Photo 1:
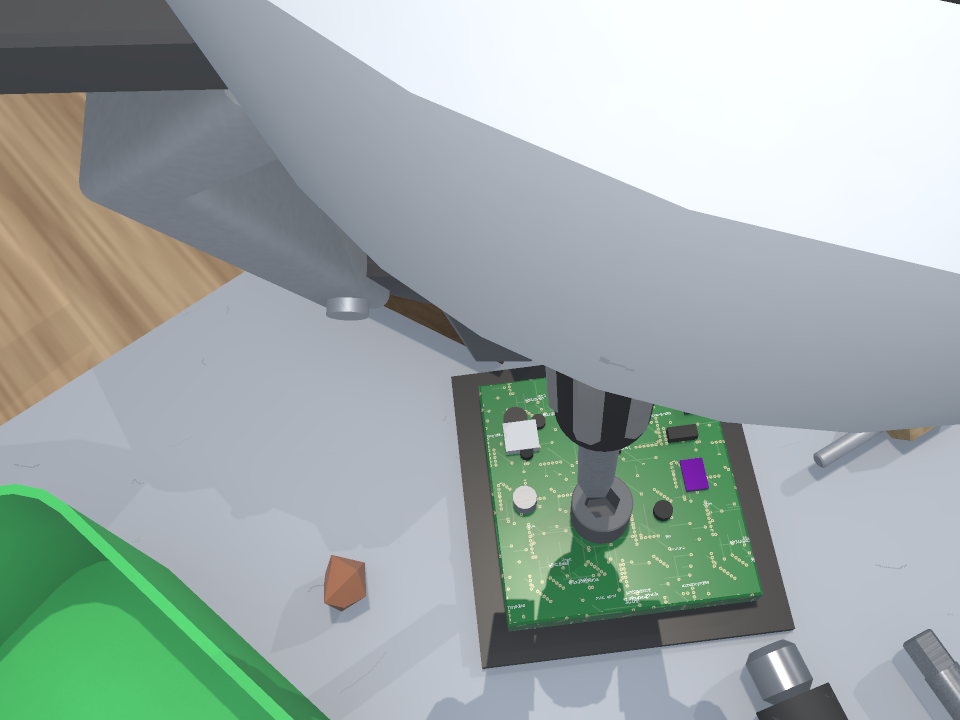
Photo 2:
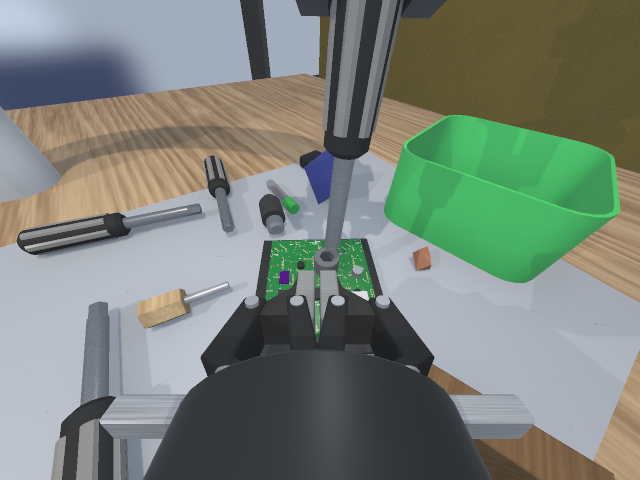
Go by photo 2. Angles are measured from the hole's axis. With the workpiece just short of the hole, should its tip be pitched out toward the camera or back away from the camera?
Back away from the camera
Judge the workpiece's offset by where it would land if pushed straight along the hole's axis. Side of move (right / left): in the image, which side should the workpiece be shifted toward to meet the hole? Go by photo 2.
Left
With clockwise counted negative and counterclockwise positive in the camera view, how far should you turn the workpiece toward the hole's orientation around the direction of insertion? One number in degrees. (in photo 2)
+8°
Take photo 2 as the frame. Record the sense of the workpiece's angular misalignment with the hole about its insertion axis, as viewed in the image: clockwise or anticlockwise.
clockwise
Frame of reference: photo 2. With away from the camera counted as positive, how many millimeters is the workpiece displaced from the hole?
-1.3 mm
